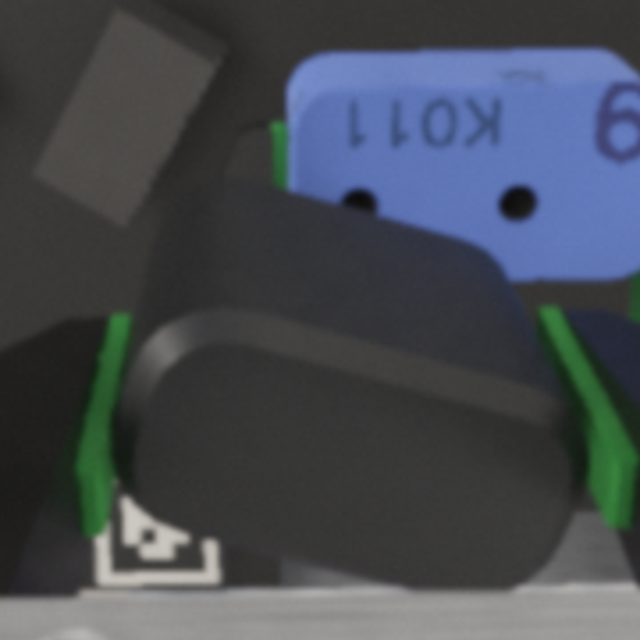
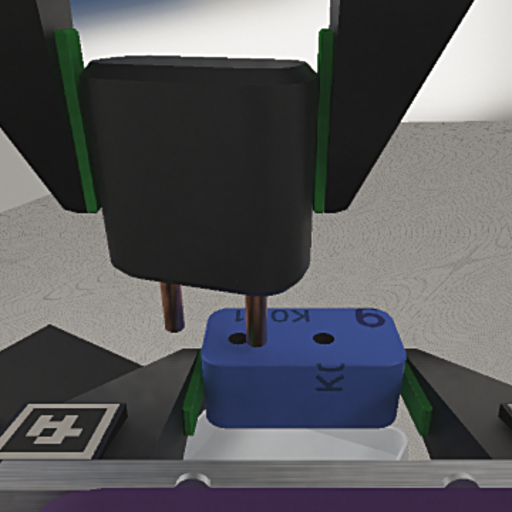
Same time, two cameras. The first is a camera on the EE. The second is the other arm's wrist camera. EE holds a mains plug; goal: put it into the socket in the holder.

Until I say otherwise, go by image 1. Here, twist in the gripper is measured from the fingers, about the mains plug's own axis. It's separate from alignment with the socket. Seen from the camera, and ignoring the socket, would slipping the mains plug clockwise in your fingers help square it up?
No
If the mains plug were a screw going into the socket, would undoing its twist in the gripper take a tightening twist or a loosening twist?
It would take a loosening twist of 17.6 degrees.
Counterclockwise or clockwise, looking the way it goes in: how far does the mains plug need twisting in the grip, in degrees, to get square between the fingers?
counterclockwise, 17.6 degrees
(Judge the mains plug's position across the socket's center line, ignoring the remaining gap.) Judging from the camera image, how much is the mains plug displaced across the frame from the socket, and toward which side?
14.7 mm toward the left
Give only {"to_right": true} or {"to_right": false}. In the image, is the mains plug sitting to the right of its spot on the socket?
{"to_right": false}
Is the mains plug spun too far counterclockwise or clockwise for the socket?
Clockwise
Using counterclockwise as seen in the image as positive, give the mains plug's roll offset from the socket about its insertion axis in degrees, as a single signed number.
-17.6
